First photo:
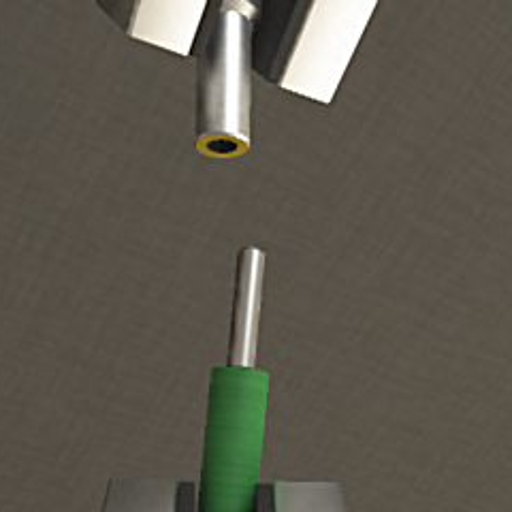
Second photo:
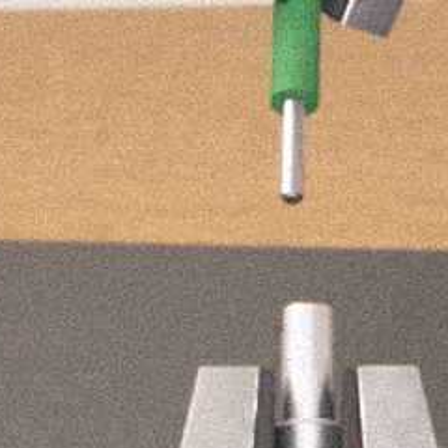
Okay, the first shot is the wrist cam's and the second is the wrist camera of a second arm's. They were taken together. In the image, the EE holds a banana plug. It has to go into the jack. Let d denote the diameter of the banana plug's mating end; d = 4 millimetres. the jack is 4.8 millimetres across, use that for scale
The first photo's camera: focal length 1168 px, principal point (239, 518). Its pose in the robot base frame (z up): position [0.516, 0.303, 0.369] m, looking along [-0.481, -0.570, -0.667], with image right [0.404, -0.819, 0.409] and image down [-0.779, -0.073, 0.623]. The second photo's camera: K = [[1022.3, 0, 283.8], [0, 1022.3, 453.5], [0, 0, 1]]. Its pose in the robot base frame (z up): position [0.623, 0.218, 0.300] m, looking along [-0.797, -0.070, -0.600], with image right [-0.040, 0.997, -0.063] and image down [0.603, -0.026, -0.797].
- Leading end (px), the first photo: (251, 249)
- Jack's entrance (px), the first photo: (221, 146)
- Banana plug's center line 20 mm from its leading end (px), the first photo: (238, 386)
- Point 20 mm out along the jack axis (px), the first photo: (219, 275)
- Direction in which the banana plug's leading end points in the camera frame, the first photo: [0.10, -0.99, 0.05]
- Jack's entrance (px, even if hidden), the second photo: (308, 309)
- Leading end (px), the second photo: (291, 200)
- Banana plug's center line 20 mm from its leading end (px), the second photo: (294, 93)
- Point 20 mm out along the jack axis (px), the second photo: (307, 193)
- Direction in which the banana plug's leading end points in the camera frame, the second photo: [-0.03, 0.97, -0.26]
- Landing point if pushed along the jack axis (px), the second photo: (291, 300)
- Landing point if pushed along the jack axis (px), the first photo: (253, 138)
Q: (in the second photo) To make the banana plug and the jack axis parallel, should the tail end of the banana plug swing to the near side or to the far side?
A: Near side
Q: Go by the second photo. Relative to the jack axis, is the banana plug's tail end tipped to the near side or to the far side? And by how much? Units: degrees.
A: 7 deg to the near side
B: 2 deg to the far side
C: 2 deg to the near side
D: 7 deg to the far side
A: D
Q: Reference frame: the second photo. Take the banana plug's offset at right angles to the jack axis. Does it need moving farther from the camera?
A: Yes.
